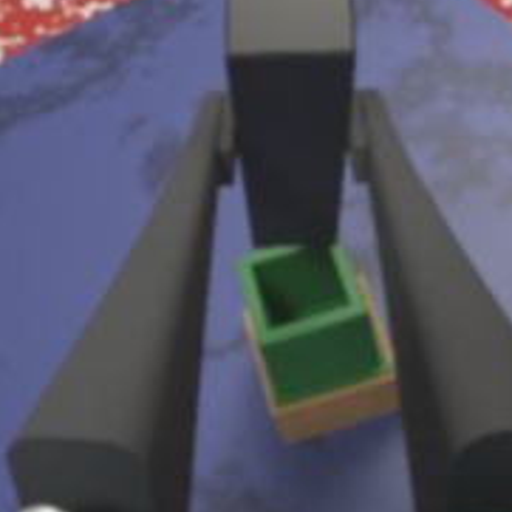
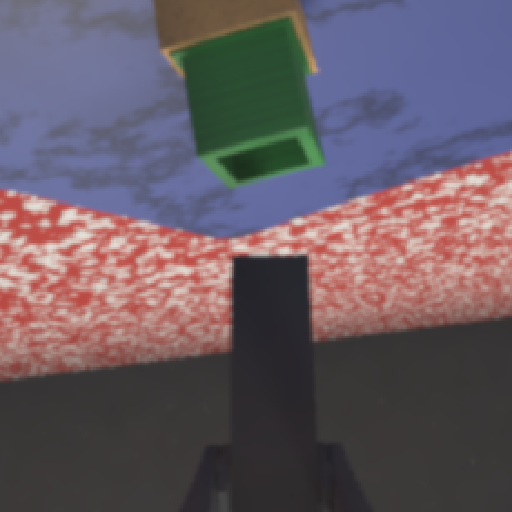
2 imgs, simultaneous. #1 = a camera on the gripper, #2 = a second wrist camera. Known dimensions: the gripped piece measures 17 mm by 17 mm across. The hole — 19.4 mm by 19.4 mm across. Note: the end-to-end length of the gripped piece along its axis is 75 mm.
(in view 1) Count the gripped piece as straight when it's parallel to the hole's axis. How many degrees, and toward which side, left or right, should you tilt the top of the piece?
5 degrees, left
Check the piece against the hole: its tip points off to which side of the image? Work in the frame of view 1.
Left
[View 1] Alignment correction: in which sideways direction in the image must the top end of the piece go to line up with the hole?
Left
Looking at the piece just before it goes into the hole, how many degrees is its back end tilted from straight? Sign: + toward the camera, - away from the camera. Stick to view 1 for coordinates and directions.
+18°
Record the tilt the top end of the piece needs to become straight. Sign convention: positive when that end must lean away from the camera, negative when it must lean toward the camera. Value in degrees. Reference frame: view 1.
18°
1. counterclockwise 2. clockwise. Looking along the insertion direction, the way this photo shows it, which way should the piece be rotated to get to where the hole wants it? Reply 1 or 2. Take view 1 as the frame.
1
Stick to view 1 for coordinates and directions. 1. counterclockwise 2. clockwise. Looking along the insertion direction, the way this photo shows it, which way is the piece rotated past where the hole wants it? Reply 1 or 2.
2
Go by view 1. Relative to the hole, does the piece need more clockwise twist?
No.
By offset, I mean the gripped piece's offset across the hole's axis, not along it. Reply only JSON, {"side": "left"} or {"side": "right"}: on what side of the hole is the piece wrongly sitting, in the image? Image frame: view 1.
{"side": "right"}
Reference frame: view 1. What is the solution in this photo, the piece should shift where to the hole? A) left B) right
A
